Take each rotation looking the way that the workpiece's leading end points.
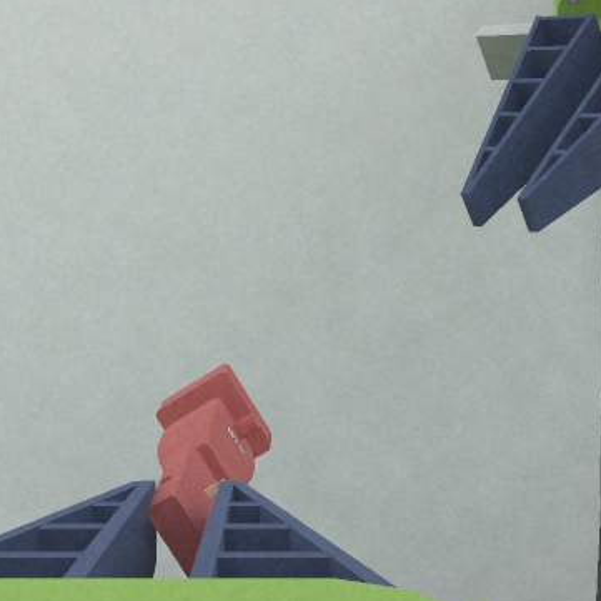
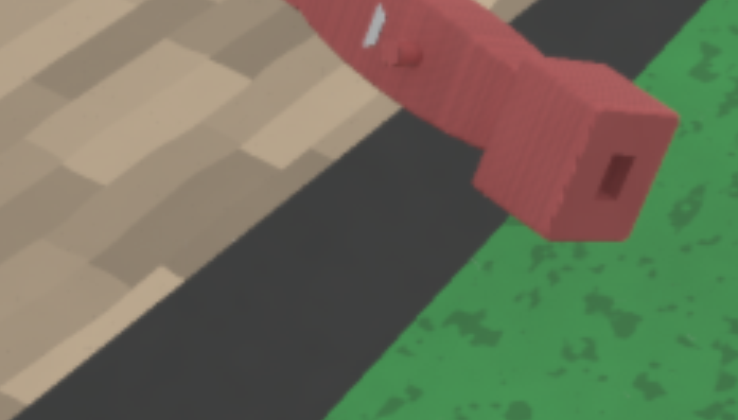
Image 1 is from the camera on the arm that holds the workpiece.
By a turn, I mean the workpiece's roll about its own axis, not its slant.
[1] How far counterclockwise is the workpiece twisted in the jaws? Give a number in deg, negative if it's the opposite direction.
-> +31.6

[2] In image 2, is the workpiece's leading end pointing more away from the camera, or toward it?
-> Toward

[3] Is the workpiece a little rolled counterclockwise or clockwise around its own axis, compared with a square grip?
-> Counterclockwise
